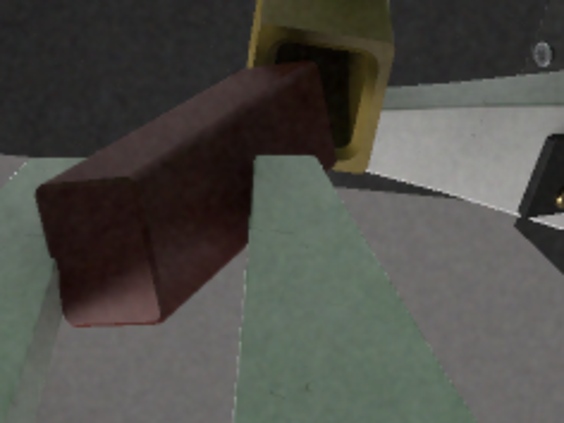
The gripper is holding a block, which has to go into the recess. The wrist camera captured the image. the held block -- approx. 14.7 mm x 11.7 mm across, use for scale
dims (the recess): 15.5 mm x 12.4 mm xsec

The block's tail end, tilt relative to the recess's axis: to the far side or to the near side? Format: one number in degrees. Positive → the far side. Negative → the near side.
-14
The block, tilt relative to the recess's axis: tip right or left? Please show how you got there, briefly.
Tip at (288, 117)
30 mm back along its center line: (181, 194)
If it were straight, that would be at (282, 264)
The difference has a component of 101.6 px left
At about 9.24 px/mm, that's 101.6 / 9.24 = 11.0 mm
Its tail end leans asin(11.0 / 30) = 22° that way, so its tip points right
So: right
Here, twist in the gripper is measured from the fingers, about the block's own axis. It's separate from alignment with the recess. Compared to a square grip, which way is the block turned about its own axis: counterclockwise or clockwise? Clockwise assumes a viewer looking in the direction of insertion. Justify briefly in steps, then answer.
Across its tip, its midline runs from (277, 67) to (298, 167)
Square in the fingers, that would run from (287, 67) to (289, 167)
So it's rolled about 11° counterclockwise
So: counterclockwise
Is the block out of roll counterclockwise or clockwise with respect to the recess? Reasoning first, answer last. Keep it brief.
Across its tip, its midline runs from (277, 67) to (298, 167)
Matched to the recess, that would run from (298, 69) to (278, 164)
So it's rolled about 25° counterclockwise
So: counterclockwise
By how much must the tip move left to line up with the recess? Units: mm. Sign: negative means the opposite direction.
-3.5
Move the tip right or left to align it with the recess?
right
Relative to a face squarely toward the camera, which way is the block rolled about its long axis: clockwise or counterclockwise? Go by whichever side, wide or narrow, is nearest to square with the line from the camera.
clockwise
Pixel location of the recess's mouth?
(315, 101)
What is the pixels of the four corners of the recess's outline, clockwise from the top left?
(278, 45), (371, 59), (350, 155), (261, 142)
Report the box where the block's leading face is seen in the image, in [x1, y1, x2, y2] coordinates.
[241, 62, 335, 170]
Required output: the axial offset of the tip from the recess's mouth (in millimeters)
4.7
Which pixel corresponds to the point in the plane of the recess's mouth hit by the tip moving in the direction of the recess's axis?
(289, 98)
